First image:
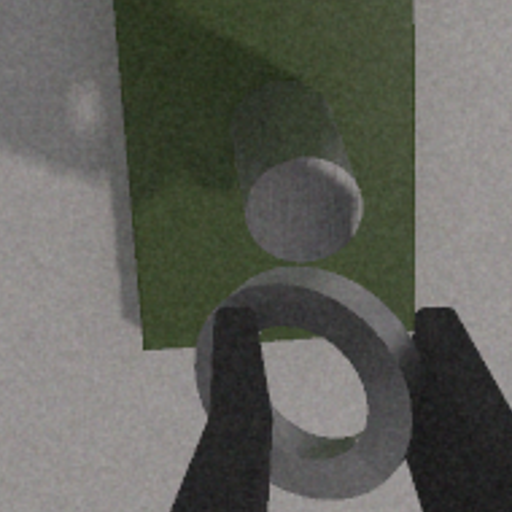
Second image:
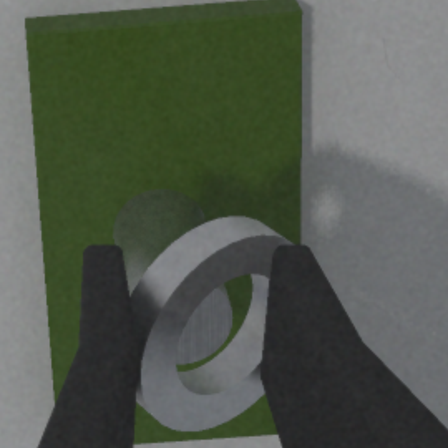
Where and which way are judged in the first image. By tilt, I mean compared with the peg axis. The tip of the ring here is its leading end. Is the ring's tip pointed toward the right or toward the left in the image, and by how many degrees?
Toward the right, 30°
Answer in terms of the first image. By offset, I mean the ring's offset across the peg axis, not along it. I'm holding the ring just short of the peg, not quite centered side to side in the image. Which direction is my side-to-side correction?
Rightward.
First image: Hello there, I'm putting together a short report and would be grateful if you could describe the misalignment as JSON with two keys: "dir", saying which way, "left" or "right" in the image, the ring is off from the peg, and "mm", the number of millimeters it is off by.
{"dir": "left", "mm": 3.4}
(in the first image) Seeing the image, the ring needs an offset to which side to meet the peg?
The right
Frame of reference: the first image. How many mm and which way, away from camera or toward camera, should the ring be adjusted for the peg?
13.8 mm toward the camera.
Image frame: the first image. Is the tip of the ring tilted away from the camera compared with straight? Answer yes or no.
yes
